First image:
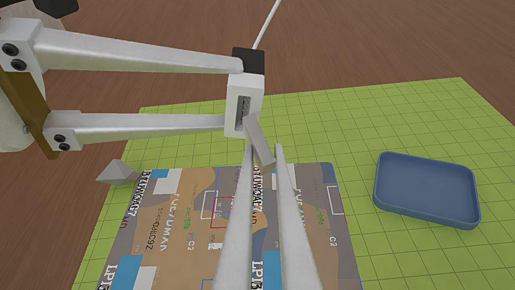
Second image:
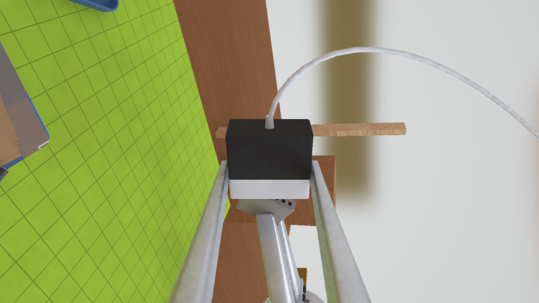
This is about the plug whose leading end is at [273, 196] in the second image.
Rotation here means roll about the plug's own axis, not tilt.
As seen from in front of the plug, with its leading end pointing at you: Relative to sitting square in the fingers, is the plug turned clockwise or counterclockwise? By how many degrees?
counterclockwise, 3°
